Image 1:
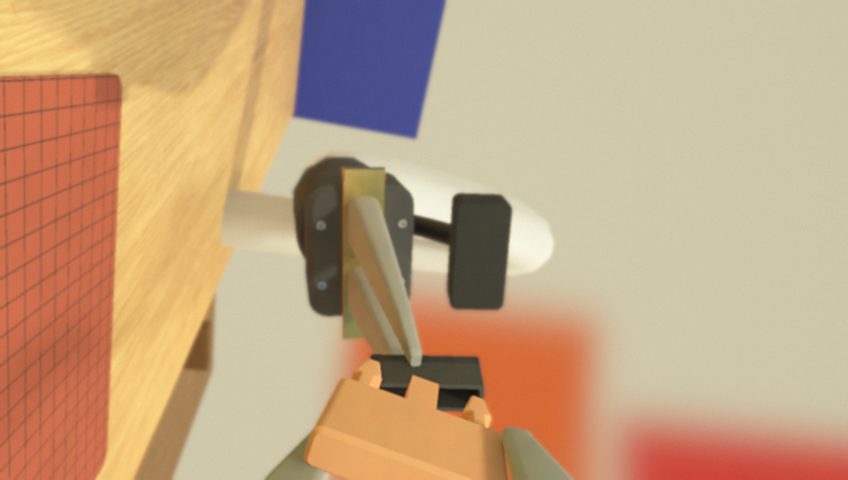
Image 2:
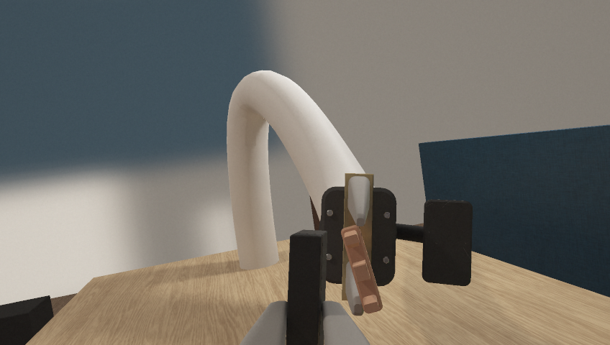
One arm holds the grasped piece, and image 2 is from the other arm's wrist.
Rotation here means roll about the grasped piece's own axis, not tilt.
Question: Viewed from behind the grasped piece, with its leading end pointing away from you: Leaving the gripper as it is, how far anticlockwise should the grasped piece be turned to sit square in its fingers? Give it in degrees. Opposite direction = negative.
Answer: 18
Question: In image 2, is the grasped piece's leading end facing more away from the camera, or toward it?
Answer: Toward
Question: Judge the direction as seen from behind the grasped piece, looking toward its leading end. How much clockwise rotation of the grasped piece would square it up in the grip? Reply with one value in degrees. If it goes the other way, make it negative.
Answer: -18
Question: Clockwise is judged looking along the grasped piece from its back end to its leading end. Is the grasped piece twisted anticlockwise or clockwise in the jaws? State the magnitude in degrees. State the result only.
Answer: Clockwise, 18°
